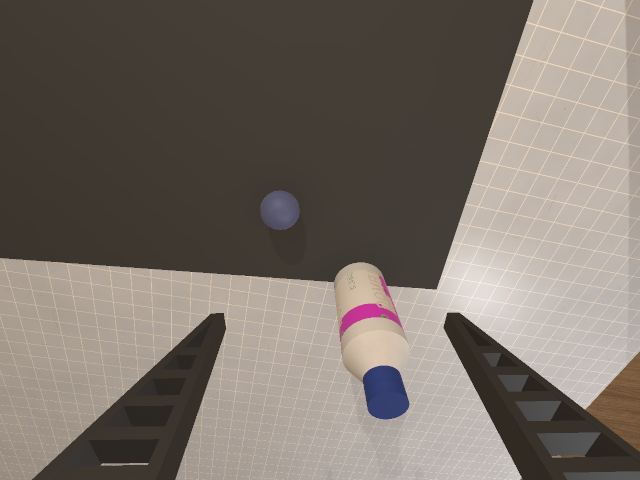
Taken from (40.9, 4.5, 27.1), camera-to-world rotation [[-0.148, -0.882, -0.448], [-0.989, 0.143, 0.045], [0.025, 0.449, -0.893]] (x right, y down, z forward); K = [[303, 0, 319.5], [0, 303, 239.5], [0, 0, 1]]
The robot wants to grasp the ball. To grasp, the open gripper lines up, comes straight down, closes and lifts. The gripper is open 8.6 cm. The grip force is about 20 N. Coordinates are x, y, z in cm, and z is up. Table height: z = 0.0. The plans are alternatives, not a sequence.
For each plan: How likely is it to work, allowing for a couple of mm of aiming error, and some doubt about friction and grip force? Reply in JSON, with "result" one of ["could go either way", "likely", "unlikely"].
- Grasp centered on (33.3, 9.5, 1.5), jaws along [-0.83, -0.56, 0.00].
{"result": "likely"}
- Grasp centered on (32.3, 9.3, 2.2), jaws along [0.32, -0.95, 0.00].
{"result": "could go either way"}
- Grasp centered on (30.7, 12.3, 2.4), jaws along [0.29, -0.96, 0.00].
{"result": "unlikely"}
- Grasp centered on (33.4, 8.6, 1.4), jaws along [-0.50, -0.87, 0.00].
{"result": "unlikely"}
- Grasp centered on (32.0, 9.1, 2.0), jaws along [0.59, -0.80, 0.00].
{"result": "likely"}
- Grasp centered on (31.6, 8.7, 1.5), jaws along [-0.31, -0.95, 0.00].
{"result": "likely"}
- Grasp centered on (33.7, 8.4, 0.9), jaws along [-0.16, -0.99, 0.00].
{"result": "unlikely"}
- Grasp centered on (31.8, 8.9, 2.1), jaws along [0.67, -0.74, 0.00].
{"result": "likely"}
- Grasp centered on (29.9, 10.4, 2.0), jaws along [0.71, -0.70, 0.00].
{"result": "likely"}
